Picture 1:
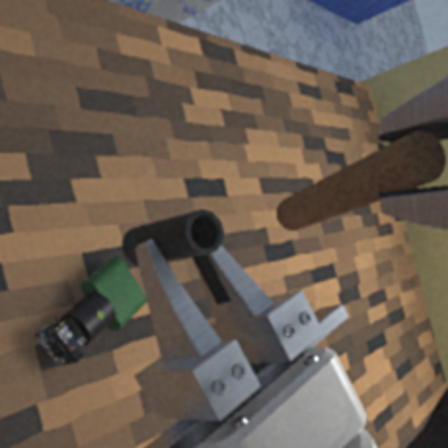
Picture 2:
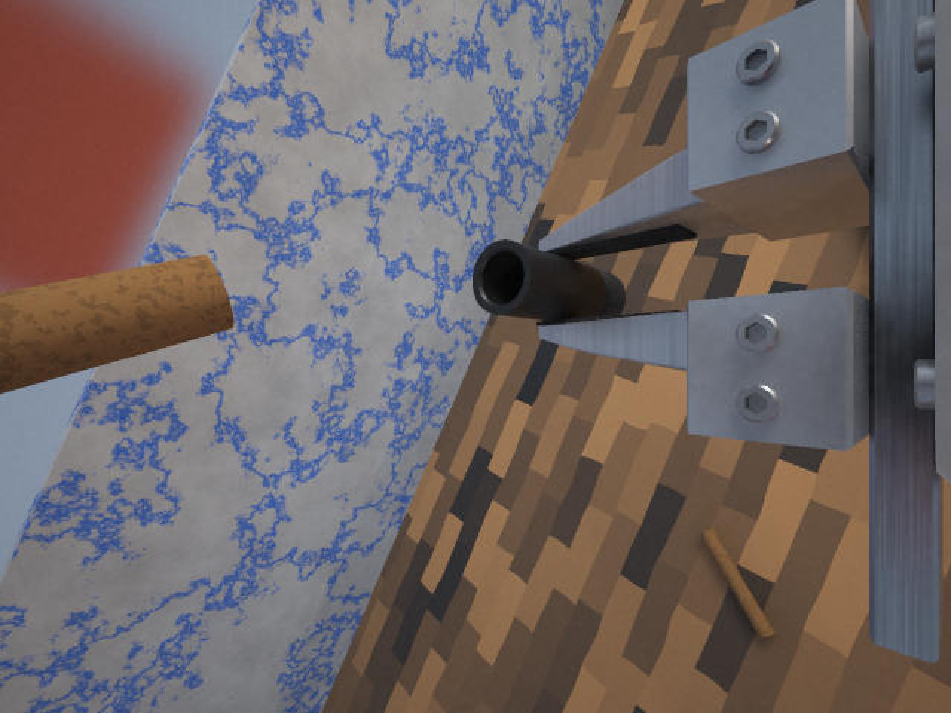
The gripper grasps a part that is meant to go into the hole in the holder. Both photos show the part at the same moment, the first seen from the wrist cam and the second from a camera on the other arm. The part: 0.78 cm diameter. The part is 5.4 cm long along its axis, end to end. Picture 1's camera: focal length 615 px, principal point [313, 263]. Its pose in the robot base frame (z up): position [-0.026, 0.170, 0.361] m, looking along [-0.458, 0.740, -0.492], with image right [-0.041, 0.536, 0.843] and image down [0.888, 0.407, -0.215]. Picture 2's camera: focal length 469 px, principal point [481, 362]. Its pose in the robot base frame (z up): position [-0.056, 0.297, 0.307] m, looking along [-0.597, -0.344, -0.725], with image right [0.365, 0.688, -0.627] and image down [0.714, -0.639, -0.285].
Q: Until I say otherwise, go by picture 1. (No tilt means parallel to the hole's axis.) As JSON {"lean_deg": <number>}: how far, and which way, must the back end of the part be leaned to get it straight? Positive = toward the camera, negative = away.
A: {"lean_deg": -22}
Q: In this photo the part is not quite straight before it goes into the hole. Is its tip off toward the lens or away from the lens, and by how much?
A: Away from the lens, 22°
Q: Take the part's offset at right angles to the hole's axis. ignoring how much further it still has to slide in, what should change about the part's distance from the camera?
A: make it farther
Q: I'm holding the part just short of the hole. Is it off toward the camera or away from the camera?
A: It's off toward the camera.
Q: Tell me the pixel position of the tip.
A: [292, 214]
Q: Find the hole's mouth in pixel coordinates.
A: [205, 231]
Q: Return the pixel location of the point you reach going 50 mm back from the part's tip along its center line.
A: [407, 163]
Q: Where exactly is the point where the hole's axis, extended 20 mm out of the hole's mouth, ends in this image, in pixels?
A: [248, 222]
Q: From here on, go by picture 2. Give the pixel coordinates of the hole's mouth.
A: [500, 277]
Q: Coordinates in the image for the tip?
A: [217, 292]
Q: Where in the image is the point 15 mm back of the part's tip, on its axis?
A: [27, 337]
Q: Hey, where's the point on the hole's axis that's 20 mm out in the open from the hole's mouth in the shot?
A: [412, 257]
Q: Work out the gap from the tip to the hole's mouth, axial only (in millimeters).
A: 45.2 mm
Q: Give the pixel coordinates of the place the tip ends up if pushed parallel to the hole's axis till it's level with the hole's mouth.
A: [493, 321]
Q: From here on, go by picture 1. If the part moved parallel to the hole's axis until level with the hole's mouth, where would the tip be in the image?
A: [183, 237]
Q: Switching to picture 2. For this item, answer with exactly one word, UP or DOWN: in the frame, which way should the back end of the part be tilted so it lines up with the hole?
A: UP
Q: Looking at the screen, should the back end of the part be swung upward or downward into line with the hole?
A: upward
